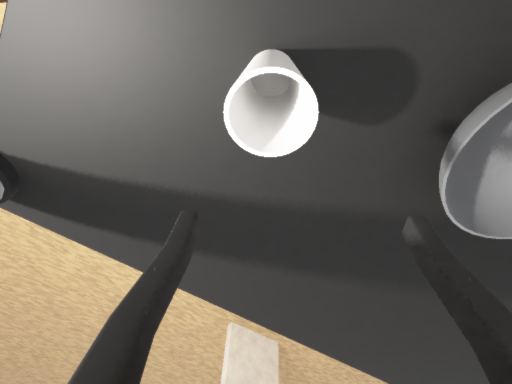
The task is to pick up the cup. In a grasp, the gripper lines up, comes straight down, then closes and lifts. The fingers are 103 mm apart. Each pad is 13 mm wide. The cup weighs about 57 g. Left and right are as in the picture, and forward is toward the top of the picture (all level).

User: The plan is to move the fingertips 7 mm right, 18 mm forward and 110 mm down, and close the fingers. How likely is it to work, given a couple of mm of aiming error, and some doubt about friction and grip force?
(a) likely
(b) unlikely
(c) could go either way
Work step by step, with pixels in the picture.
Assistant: Open fingertips: [233, 104] and [369, 105]
Their height above the table: 76 mm
Way in: a finger hits the cup at [229, 119].
Answer: b
